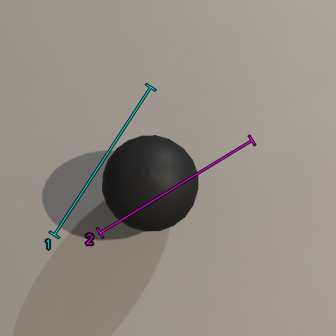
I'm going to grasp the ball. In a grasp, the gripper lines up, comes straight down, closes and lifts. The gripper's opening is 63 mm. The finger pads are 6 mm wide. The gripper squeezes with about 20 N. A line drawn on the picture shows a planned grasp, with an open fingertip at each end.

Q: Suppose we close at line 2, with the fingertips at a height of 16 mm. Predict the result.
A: It's held firmly, and lifts cleanly.
